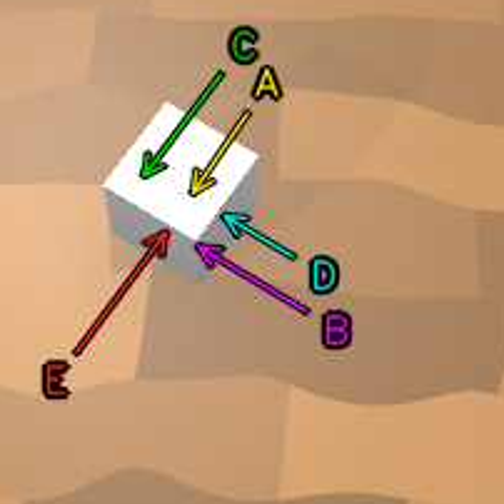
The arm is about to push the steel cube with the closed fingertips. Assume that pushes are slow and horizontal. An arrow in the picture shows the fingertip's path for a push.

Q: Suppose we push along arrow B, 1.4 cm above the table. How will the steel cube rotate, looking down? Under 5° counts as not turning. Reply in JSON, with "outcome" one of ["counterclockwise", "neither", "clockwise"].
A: {"outcome": "clockwise"}

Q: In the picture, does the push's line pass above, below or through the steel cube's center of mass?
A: Below it

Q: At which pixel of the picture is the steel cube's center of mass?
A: (183, 195)

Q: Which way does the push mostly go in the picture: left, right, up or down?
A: left
